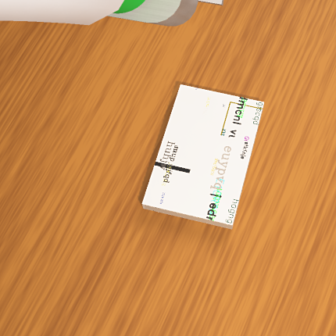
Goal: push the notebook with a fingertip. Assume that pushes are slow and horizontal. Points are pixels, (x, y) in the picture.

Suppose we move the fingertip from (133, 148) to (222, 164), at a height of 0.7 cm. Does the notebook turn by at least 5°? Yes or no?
Yes
